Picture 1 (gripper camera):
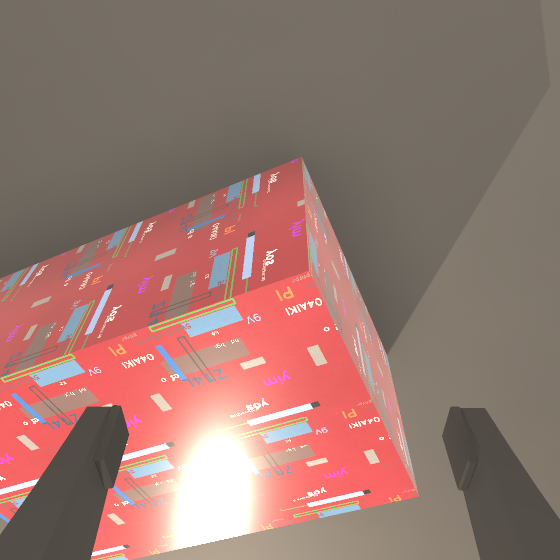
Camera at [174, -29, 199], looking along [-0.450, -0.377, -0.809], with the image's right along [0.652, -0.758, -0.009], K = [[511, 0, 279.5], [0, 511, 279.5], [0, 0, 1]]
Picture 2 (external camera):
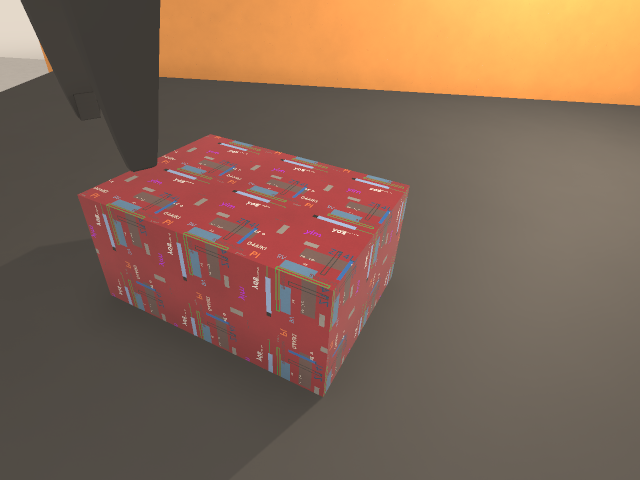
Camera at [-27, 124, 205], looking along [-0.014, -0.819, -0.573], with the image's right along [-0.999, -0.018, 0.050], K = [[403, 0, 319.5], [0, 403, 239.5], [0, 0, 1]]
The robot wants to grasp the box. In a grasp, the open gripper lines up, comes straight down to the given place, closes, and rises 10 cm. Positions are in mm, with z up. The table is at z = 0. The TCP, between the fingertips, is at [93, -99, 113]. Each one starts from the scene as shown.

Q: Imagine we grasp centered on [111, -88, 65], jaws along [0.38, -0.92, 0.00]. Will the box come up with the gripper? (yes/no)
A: no

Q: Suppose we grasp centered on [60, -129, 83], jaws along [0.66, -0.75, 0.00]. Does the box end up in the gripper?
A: No

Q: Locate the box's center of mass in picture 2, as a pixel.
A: [256, 241]

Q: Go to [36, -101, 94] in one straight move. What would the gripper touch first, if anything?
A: Nothing

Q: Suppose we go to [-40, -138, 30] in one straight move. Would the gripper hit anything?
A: Yes
